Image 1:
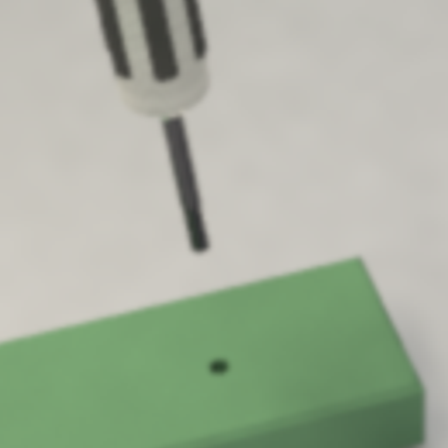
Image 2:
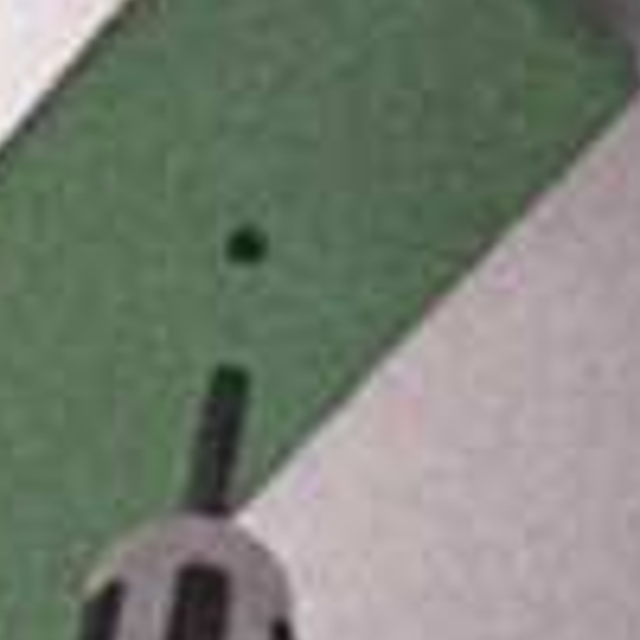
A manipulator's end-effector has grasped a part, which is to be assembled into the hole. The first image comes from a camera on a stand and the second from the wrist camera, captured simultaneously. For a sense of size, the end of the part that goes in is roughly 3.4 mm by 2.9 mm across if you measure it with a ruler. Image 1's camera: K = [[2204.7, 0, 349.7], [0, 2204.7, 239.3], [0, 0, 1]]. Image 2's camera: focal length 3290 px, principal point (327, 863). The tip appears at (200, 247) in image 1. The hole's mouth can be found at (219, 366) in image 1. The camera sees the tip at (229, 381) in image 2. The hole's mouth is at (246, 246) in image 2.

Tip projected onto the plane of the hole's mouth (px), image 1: (212, 369)

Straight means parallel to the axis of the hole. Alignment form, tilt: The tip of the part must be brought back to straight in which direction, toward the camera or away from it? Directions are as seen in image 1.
The tip must be brought back 2.3° toward the camera.

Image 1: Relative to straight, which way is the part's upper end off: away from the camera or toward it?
Its upper end is off toward the camera.

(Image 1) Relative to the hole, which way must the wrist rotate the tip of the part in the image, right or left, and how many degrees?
Left, 4.9 degrees
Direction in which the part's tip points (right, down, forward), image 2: [0.05, -0.56, 0.83]
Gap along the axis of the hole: 27.4 mm
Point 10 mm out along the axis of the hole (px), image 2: (244, 288)
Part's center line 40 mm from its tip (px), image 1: (157, 52)
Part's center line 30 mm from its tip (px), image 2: (197, 579)
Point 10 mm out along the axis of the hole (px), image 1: (215, 323)
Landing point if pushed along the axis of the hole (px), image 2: (238, 259)
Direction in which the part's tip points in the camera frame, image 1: [0.10, 0.69, 0.71]

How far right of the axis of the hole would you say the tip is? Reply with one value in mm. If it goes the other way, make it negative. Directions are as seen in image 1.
-1.2

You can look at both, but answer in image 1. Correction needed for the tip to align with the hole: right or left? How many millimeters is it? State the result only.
Right, 1.2 mm

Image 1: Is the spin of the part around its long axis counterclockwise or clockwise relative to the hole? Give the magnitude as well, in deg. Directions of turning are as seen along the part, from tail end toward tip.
Can't tell exactly from this view: probably between 24.0° clockwise and 13.0° counterclockwise. A closer look or another angle would help.

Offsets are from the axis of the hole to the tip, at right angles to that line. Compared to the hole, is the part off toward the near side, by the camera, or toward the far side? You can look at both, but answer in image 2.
Toward the far side, 1.1 mm.

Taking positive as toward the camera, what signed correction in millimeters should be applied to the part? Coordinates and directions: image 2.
+1.1 mm
